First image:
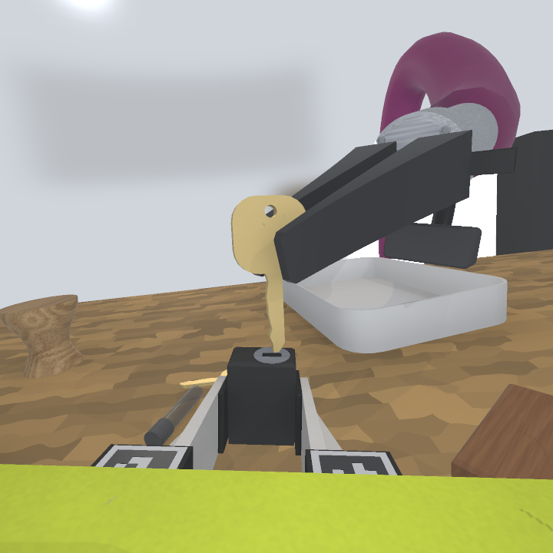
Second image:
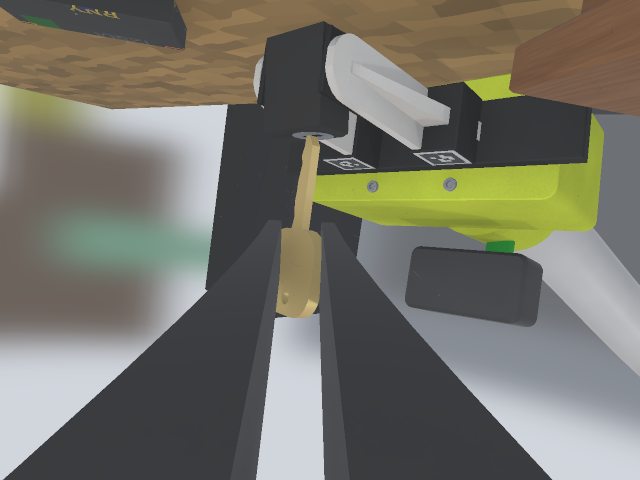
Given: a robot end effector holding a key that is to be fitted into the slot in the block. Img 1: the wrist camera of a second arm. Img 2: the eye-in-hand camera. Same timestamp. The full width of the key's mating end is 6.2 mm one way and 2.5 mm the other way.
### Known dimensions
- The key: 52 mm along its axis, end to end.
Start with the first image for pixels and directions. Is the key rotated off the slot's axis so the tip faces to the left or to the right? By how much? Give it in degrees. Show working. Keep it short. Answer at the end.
Tip at (275, 351)
50 mm back along its center line: (268, 201)
If it were straight, that would be at (277, 200)
The difference has a component of 8.4 px to the left
At about 3.17 px/mm, that's 8.4 / 3.17 = 2.6 mm
Its back end leans asin(2.6 / 50) = 3° that way, so its tip points to the right
Answer: right, 3 degrees

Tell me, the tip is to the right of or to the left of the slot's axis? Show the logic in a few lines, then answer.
Tip at (275, 351), slot at (271, 354)
Gap along the axis ≈ 0.5 mm
Pushed straight in, it lands at (275, 352)
Its miss has a component of 3.6 px to the right
Scale that way ≈ 2.96 px/mm
Offset = 3.6 / 2.96 = 1.2 mm
Answer: right

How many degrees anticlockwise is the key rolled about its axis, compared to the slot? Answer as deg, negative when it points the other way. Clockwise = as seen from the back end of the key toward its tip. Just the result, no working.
17

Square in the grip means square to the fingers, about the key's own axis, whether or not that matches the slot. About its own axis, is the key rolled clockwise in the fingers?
yes

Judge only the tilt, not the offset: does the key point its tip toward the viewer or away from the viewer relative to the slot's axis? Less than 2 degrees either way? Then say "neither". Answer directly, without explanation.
toward

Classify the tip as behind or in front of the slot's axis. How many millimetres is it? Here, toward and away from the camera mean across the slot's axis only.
behind, 1.8 mm
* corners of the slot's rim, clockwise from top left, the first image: (262, 352), (281, 353), (281, 356), (262, 356)
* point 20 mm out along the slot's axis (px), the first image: (272, 297)
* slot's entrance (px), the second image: (313, 136)
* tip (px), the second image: (311, 136)
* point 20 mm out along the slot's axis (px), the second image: (310, 204)
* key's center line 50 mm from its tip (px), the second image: (288, 309)
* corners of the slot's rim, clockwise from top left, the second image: (301, 136), (318, 134), (324, 135), (307, 137)
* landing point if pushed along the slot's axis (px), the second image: (312, 134)

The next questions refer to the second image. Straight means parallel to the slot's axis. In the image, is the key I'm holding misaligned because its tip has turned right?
Yes

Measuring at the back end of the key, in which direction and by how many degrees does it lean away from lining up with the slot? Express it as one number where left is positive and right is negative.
+5°

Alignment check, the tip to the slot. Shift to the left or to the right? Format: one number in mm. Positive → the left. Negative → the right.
-0.3

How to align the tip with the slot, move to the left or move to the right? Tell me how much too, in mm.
right, 0.3 mm
